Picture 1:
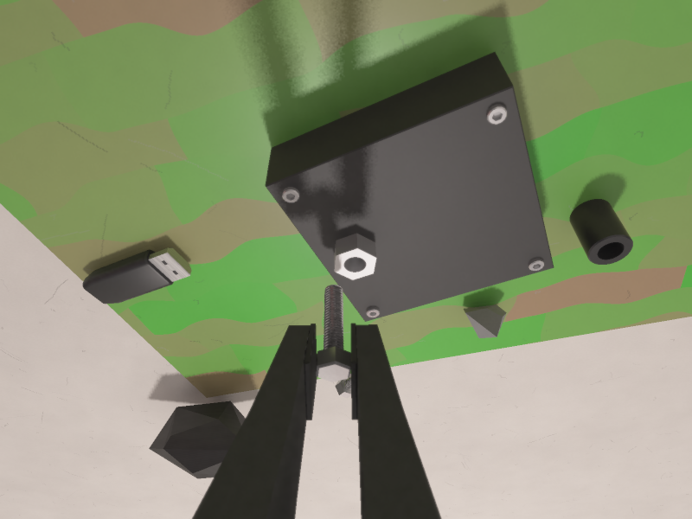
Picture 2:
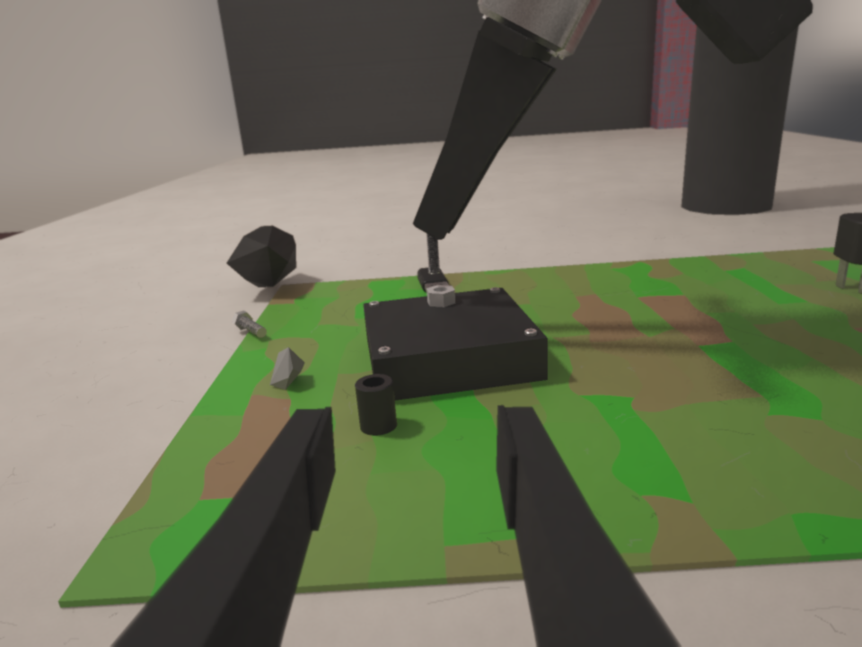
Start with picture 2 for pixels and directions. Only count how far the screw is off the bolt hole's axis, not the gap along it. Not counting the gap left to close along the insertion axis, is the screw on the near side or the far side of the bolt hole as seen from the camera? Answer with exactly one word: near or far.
far
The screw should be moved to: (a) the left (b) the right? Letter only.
b
